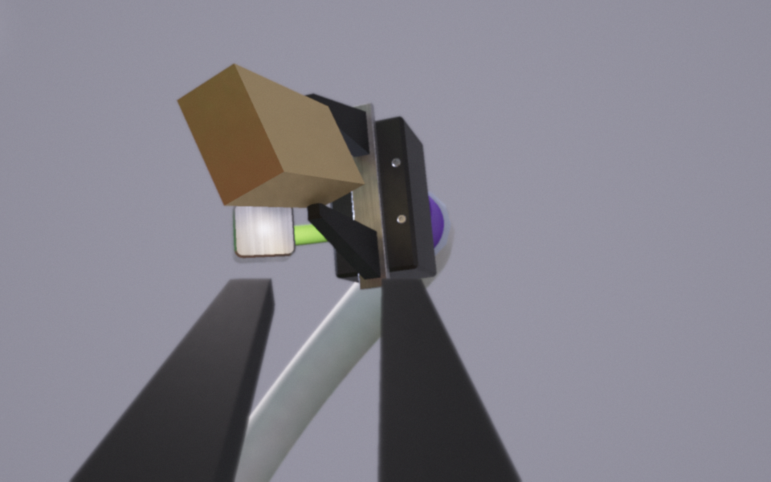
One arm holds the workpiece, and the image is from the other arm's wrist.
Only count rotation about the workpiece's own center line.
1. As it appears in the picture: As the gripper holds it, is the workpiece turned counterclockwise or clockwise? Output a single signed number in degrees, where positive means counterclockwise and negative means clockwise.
17.7
